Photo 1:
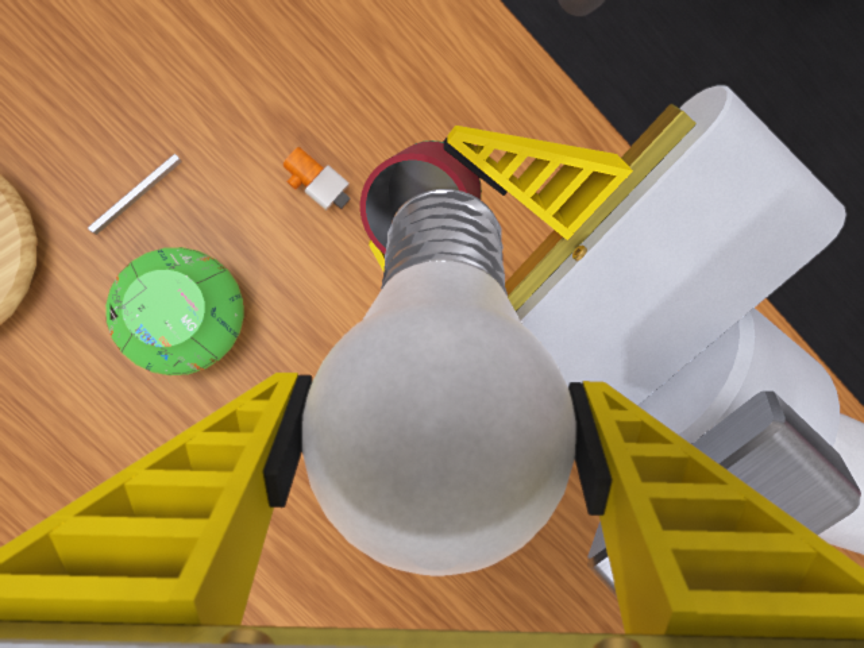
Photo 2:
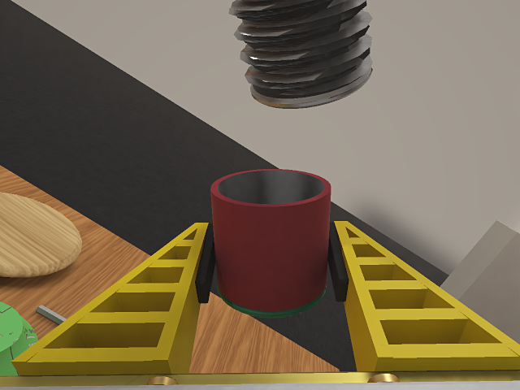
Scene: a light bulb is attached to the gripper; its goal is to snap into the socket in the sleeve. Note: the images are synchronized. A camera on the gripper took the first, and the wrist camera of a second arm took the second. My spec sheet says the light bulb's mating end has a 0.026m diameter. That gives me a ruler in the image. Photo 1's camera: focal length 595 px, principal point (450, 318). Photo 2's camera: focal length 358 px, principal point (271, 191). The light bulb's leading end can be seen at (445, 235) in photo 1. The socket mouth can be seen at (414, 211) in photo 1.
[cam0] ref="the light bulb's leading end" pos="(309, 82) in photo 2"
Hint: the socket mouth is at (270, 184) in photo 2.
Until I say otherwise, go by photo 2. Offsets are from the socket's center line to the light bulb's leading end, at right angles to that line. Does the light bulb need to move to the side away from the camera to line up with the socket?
Yes
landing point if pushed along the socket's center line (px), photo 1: (460, 210)
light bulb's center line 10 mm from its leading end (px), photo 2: (302, 32)

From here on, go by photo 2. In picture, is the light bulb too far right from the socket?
Yes

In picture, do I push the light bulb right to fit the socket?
No
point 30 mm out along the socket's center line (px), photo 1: (387, 241)
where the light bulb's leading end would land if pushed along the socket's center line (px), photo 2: (307, 196)
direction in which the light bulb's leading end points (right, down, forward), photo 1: [0.01, -0.69, 0.72]
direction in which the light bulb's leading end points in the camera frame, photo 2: [0.20, 0.77, 0.61]
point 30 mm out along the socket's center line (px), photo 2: (269, 60)

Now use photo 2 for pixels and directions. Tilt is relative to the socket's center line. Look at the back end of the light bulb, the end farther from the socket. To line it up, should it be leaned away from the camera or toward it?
Away

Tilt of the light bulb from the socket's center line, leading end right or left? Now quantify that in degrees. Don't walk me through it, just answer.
10° right

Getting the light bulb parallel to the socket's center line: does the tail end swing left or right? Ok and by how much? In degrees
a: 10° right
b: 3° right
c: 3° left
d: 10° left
a
